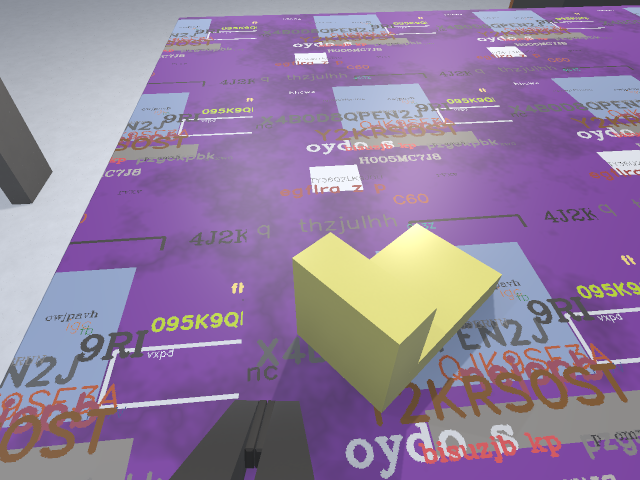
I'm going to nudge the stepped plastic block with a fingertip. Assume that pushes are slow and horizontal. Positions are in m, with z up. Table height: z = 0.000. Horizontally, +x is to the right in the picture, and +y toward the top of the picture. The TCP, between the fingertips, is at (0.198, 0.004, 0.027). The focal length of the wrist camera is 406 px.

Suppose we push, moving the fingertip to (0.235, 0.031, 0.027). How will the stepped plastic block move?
It slides, and turns counterclockwise by about 20° (seen from above).
